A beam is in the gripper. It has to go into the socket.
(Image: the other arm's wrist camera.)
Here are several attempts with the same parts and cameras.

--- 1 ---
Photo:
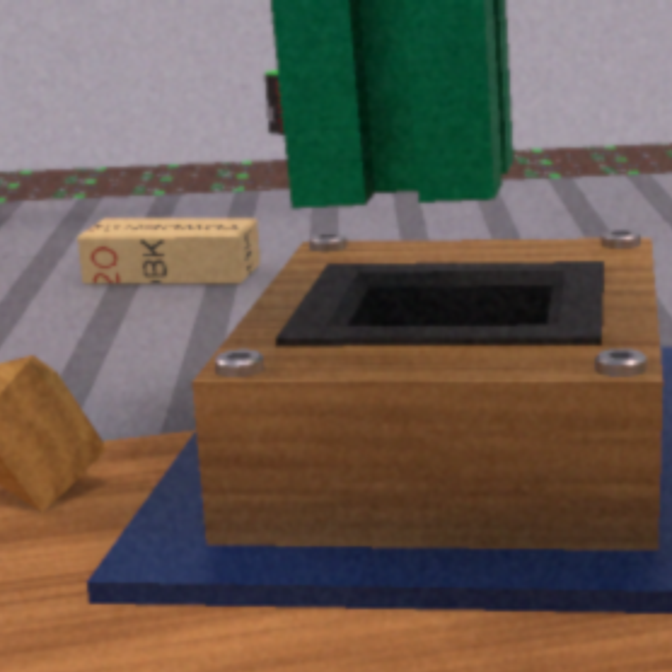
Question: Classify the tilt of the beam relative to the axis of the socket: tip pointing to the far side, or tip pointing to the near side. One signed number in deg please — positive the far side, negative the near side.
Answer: 0
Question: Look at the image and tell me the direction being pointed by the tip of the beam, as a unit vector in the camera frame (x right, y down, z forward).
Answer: [0.08, 0.91, 0.41]

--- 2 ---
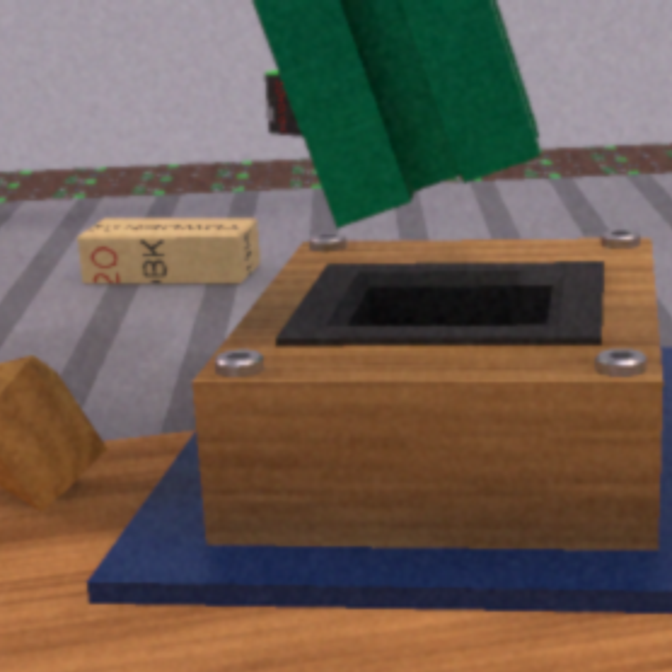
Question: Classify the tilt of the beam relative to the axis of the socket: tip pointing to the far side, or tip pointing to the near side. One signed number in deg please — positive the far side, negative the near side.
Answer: -2
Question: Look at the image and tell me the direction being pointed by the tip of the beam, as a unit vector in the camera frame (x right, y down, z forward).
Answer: [0.34, 0.88, 0.34]

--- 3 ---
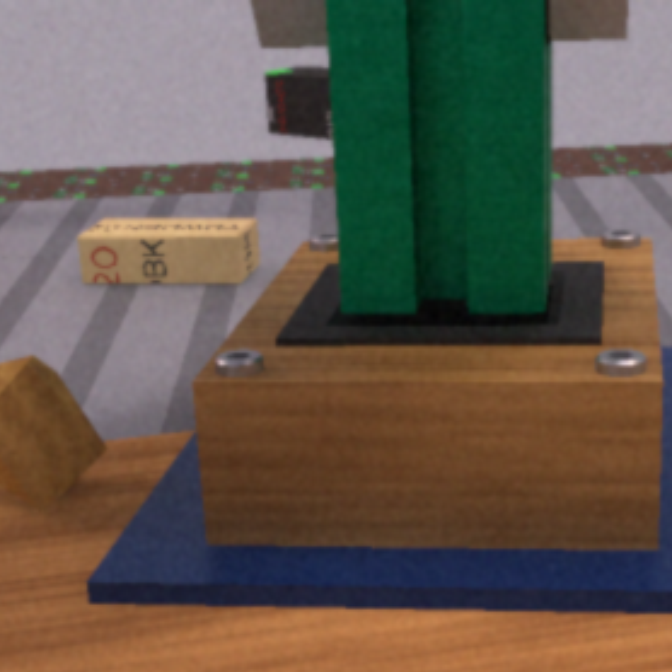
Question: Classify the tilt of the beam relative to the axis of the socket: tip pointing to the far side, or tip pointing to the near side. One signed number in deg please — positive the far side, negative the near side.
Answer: 0
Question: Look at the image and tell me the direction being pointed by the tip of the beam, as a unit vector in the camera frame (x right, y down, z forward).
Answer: [0.04, 0.92, 0.40]

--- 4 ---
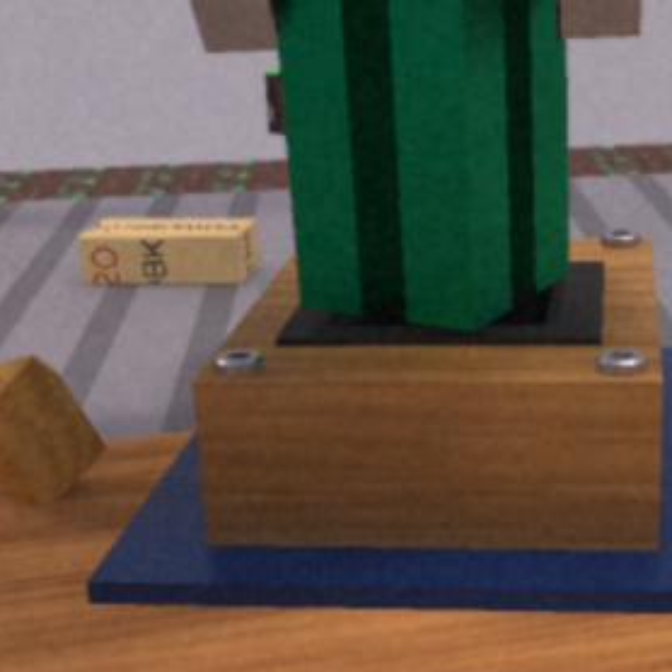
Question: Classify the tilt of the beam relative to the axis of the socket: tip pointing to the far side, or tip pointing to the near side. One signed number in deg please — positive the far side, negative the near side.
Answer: 3
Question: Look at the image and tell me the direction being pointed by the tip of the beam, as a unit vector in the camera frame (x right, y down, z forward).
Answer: [0.06, 0.89, 0.45]

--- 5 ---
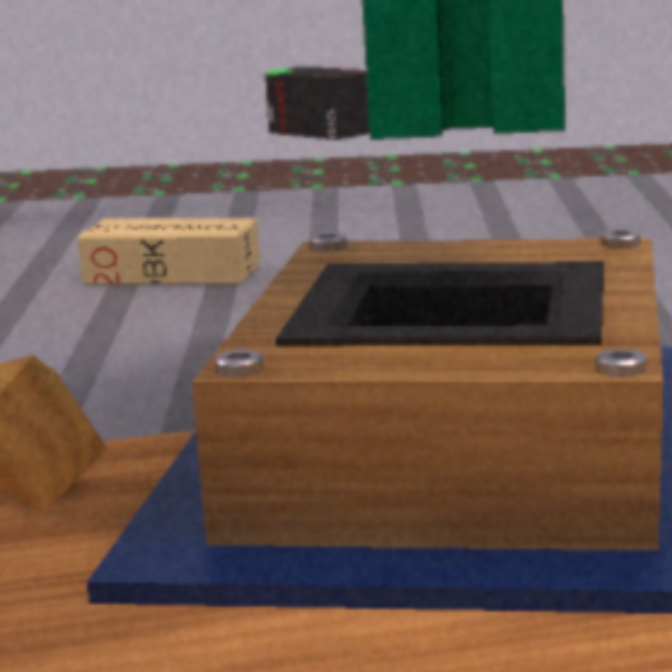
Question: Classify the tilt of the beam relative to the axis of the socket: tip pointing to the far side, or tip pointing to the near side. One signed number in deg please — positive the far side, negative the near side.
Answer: -2
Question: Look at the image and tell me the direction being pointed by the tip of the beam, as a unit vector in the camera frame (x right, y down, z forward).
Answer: [0.05, 0.93, 0.37]
